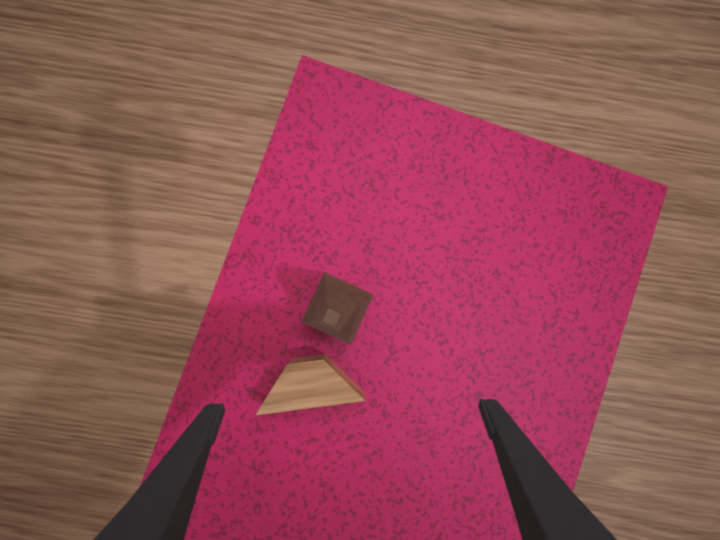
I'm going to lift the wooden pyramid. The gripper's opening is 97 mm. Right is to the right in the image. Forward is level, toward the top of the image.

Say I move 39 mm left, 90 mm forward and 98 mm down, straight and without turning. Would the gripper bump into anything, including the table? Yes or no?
No

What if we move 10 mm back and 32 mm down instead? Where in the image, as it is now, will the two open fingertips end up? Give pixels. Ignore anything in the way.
(248, 404) and (455, 401)

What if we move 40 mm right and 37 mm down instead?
(335, 380) and (534, 377)

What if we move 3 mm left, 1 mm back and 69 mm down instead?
(261, 367) and (431, 365)

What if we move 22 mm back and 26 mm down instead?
(244, 436) and (459, 432)

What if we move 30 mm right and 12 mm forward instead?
(303, 374) and (554, 370)

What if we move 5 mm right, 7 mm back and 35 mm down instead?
(260, 397) and (463, 394)

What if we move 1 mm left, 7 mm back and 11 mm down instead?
(231, 414) and (467, 410)
